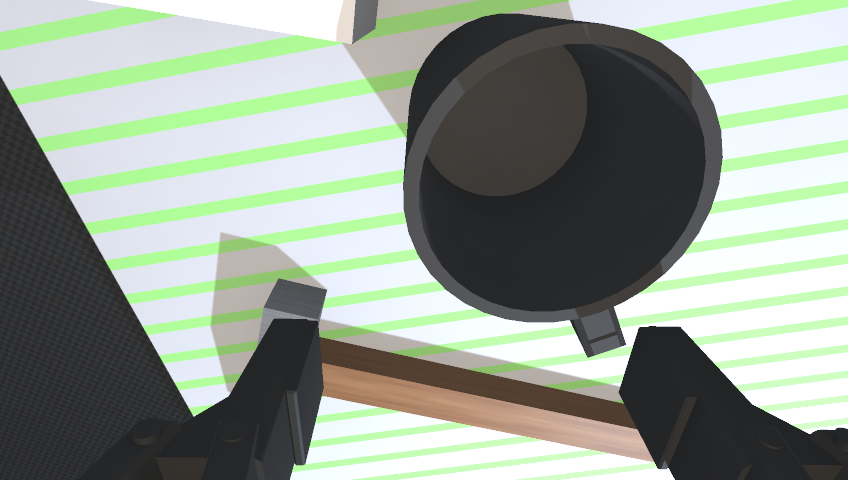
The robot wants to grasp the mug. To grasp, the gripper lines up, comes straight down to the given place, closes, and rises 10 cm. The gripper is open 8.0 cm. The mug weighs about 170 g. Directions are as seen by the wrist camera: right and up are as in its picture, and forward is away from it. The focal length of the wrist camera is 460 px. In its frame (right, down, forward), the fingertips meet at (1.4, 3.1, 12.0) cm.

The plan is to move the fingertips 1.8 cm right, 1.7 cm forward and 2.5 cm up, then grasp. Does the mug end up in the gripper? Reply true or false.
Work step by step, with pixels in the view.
Open fingertips: (394, 254) and (661, 260)
Their height above the table: 5.7 cm
Way in: clear.
The fingers overlap it by 2.5 cm from their tips.
Width at the pads: 5.6 cm
Once gripped, the pads press on it about 25° from head-on.
Weight: about 170 g
Center of mass: (525, 158), 2.3 cm horizontally from the middle of where it's gripped
The pads can hold that.
Answer: true

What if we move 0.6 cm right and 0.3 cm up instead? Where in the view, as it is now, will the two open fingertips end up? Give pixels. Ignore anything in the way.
(346, 342) and (651, 348)

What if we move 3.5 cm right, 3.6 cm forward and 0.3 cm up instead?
(449, 320) and (683, 325)

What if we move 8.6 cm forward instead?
(364, 306) and (542, 310)

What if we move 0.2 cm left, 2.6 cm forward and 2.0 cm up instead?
(334, 269) and (587, 275)
